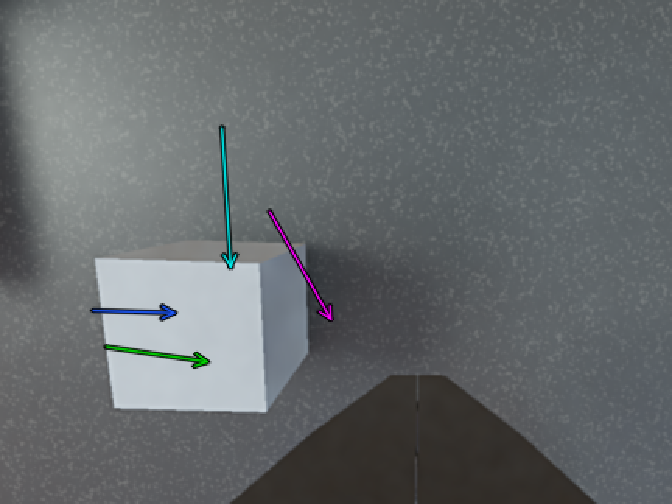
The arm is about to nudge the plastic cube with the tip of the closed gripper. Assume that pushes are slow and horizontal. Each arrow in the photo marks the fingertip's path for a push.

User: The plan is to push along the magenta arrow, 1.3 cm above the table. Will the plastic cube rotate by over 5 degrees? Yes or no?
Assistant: Yes
